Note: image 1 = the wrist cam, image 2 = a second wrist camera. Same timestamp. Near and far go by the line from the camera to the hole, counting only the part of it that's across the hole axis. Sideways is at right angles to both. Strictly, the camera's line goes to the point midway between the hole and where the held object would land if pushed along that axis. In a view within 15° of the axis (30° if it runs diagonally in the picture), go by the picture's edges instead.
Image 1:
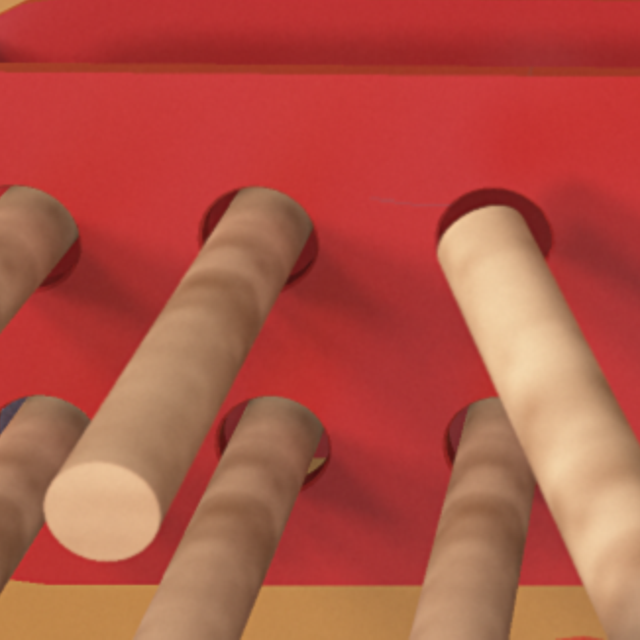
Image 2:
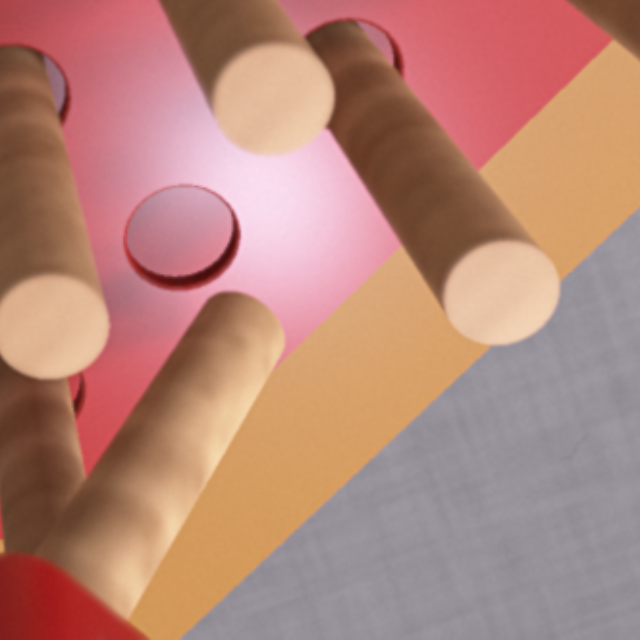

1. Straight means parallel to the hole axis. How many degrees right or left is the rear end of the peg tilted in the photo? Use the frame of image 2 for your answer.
32.7° left.
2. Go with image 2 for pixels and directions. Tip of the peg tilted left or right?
Right
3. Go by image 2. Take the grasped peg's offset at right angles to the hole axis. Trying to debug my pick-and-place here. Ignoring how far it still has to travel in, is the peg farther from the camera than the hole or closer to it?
Farther
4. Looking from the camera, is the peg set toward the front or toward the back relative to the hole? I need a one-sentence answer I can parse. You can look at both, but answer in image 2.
It is set toward the back.
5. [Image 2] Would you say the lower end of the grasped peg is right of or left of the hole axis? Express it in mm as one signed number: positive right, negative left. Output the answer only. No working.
1.8
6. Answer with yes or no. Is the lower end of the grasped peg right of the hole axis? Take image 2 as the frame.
Yes
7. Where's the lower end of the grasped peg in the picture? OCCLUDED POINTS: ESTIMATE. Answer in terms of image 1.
(482, 240)
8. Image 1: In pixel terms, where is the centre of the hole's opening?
(494, 242)
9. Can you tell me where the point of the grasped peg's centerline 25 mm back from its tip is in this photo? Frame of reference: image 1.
(618, 525)
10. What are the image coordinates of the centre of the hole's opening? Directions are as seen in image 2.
(182, 238)
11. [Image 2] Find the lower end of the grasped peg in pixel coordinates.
(242, 329)
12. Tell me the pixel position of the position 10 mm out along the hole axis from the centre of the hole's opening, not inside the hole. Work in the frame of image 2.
(206, 304)
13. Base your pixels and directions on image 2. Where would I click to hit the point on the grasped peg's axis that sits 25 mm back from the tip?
(99, 555)
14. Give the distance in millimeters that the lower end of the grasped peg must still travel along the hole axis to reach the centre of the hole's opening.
8.3 mm
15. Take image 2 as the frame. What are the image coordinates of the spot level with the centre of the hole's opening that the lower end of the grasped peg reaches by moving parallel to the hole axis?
(220, 273)
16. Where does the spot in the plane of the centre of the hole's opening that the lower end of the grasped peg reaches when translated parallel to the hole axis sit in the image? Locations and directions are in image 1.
(497, 189)
